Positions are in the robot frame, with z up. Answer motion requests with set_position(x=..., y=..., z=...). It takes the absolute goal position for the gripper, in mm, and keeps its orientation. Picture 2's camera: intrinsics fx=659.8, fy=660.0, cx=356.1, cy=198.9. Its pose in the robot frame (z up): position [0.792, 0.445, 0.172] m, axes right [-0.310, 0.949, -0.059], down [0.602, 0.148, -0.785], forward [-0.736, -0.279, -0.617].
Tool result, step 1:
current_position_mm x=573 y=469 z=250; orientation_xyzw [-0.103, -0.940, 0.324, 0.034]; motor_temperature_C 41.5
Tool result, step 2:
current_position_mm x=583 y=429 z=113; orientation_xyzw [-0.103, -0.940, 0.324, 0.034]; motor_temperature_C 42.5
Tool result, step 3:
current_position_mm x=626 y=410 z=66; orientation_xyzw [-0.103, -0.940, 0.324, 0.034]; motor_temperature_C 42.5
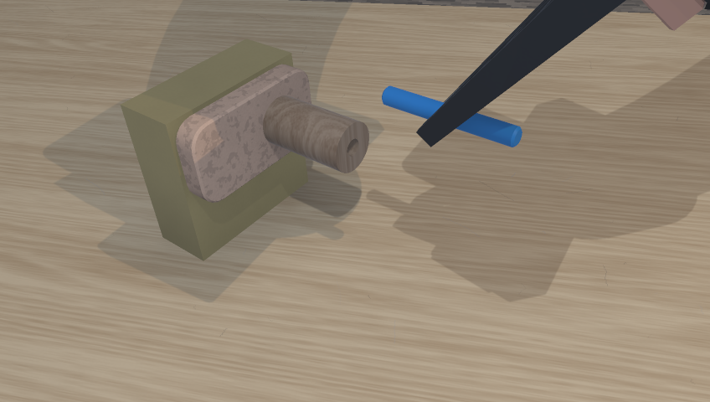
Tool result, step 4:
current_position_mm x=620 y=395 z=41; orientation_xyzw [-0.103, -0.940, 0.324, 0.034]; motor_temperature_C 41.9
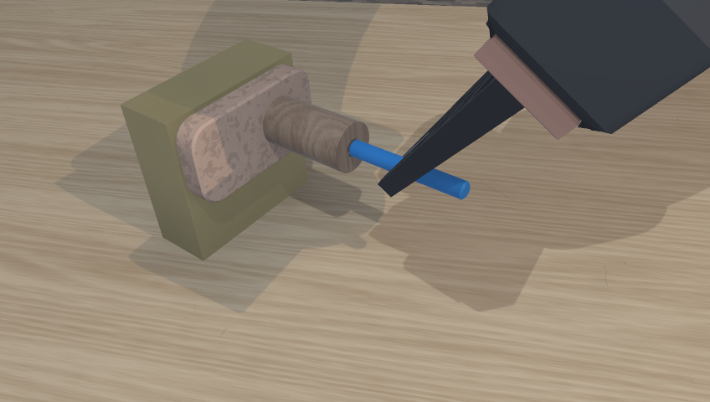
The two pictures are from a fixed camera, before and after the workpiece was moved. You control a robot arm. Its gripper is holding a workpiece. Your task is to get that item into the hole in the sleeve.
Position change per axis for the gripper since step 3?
x=-6 y=-15 z=-25
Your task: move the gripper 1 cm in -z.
set_position(x=620, y=395, z=31)
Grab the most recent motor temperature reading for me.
41.9 C
